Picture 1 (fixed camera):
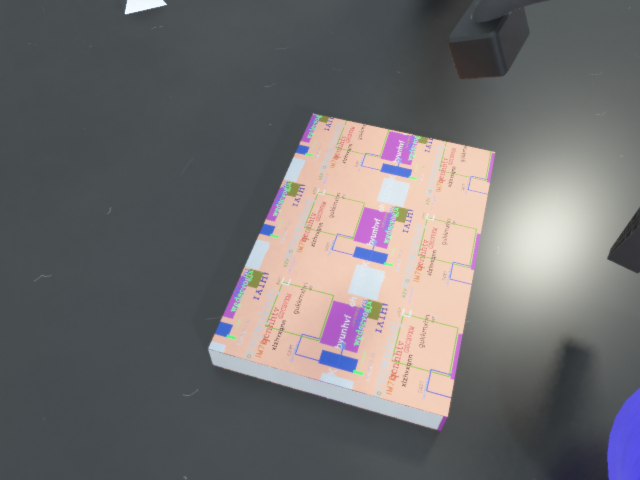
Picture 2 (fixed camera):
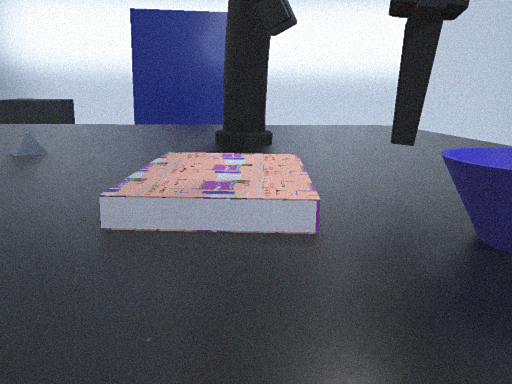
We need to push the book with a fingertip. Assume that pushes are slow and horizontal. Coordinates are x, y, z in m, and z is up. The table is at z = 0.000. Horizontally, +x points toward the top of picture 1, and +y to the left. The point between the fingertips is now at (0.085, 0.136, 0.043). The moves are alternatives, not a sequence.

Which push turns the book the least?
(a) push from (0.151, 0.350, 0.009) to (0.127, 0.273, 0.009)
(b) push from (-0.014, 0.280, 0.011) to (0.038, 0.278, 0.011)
(b)

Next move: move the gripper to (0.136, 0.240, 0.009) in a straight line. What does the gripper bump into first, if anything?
The book

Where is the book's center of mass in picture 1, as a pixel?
(367, 248)

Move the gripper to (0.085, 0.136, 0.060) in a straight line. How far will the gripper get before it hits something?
All the way

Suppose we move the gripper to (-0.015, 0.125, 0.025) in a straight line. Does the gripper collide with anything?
Yes

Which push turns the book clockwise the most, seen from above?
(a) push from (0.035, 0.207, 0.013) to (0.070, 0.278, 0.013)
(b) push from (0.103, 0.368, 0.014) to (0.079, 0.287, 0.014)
(a)

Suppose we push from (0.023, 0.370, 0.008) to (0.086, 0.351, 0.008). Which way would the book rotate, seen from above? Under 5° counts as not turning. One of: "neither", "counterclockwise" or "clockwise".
clockwise

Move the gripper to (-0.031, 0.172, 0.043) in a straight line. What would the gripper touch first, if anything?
The bowl
